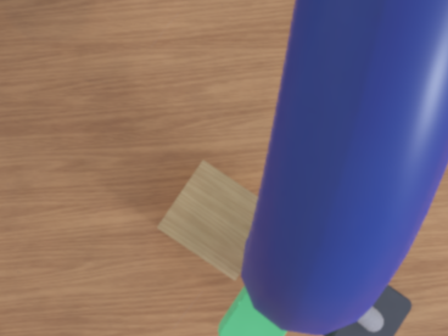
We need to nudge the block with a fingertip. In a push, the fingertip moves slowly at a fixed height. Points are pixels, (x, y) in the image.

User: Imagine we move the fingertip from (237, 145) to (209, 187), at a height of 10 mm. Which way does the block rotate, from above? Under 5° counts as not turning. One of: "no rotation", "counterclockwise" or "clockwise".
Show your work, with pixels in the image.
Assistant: In the image, it goes mostly down.
The center of mass is at (218, 221).
The push's line passes left of the center of mass.
Pushing down, left of the center of mass, turns it counterclockwise.
Answer: counterclockwise
